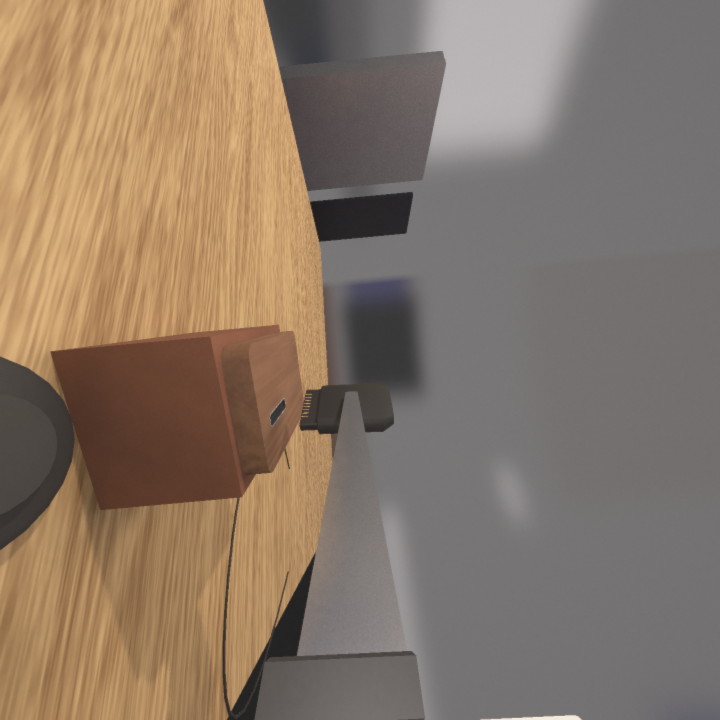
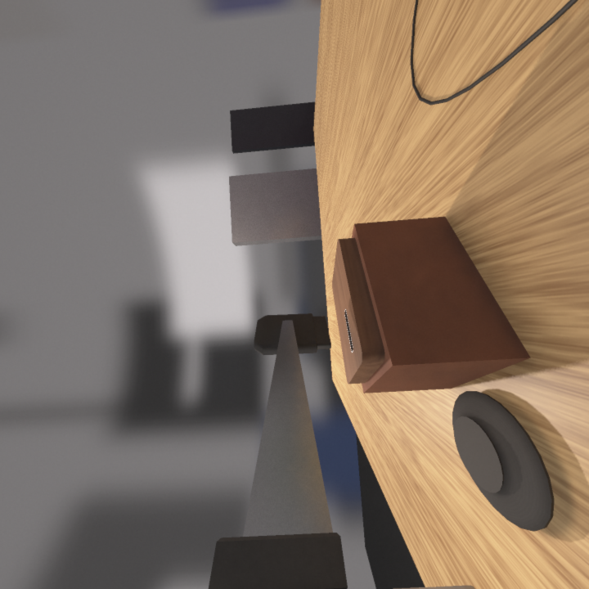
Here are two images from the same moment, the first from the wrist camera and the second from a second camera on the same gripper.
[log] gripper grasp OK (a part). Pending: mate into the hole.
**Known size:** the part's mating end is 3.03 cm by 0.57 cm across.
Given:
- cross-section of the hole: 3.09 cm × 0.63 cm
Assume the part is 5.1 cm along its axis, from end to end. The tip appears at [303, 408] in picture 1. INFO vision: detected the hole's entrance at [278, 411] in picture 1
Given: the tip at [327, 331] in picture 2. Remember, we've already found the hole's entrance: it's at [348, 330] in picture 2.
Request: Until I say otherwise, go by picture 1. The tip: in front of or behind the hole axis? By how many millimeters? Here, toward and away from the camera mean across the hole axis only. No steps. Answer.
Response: 0.0 mm

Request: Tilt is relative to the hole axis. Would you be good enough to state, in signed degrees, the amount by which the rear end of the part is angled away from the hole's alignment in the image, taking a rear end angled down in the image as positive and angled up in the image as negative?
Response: +3°

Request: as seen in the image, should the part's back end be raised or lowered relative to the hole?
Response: it should be raised.

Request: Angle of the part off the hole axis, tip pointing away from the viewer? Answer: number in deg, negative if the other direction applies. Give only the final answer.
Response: -1

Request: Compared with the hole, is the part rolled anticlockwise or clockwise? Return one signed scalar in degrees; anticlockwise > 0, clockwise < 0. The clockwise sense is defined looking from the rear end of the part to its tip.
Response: 23

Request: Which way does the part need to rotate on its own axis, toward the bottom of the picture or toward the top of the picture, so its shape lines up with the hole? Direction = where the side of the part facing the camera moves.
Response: Up

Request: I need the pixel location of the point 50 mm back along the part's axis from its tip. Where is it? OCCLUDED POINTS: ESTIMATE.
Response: [389, 405]

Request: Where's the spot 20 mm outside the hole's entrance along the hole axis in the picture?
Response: [312, 408]

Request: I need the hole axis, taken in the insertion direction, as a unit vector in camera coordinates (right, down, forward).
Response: [-1.00, 0.09, 0.00]

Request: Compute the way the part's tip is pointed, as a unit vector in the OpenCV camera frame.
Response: [-1.00, 0.04, -0.01]

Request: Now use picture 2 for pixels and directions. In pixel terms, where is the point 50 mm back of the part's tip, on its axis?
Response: [257, 334]

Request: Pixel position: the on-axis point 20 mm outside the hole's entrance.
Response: [320, 331]

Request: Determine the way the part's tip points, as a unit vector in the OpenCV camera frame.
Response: [1.00, -0.04, 0.01]

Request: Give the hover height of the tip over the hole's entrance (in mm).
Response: 14.7 mm

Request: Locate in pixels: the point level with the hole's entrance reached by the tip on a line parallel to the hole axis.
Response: [348, 330]

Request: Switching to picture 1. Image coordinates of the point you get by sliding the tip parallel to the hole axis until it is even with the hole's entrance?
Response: [278, 411]
